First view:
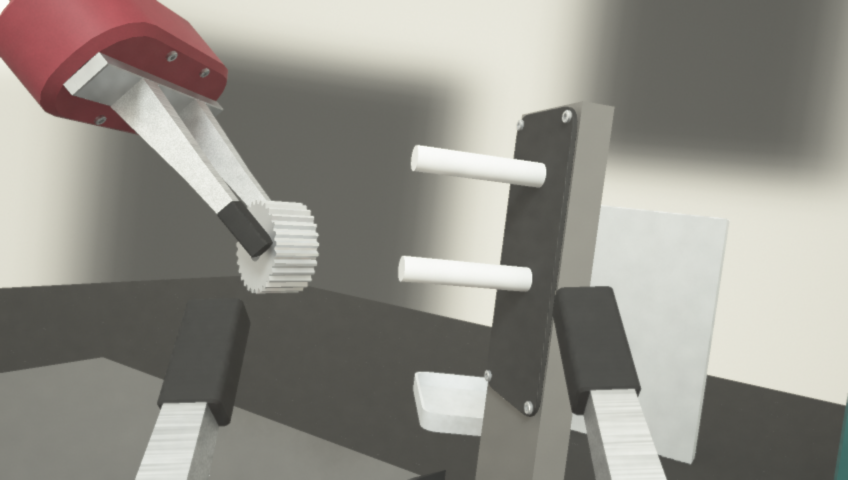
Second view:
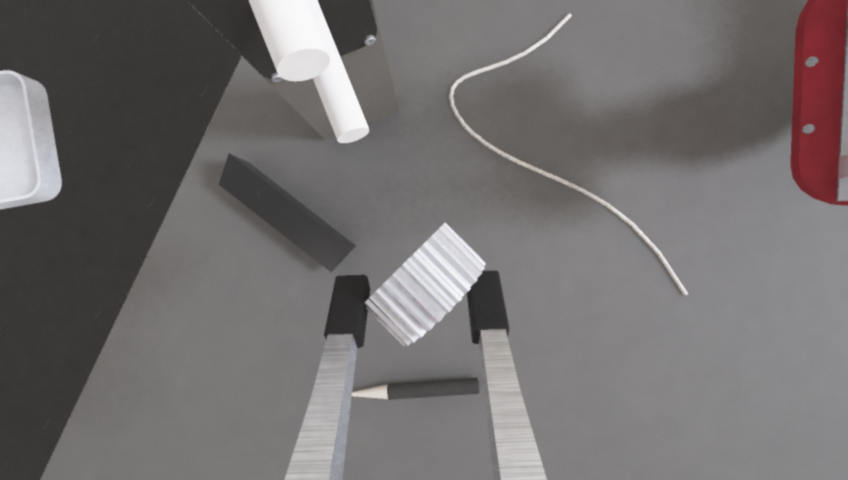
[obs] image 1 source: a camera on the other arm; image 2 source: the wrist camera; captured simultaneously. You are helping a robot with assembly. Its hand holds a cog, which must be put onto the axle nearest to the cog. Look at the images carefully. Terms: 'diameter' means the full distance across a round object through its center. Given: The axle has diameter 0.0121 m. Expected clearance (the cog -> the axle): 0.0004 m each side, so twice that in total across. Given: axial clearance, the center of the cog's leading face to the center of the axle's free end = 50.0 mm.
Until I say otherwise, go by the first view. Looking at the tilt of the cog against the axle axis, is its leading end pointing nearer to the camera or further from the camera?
further
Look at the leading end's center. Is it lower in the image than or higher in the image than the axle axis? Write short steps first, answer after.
Leading end at (296, 247), axle at (401, 268)
Gap along the axis ≈ 50.0 mm
Pushed straight on, it lands at (403, 257)
Its miss has a component of 11.1 px toward the top of the picture
Scale that way ≈ 2.12 px/mm
Offset = 11.1 / 2.12 = 5.2 mm
Final answer: higher
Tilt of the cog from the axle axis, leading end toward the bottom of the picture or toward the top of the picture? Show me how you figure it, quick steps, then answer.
Leading end at (296, 247)
10 mm back along its center line: (275, 247)
If it were straight, that would be at (273, 245)
The difference has a component of 1.5 px toward the bottom of the picture
At about 2.26 px/mm, that's 1.5 / 2.26 = 0.7 mm
Its tail end leans asin(0.7 / 10) = 4° that way, so its leading end points toward the top of the picture
Final answer: up
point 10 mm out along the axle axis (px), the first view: (381, 266)
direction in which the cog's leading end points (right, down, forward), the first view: [0.78, 0.03, 0.63]
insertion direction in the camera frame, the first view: [0.95, 0.10, 0.28]
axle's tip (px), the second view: (353, 135)
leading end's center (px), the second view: (404, 263)
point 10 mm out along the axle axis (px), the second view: (363, 160)
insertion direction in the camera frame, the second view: [-0.37, -0.93, 0.01]
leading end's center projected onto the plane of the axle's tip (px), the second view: (351, 130)
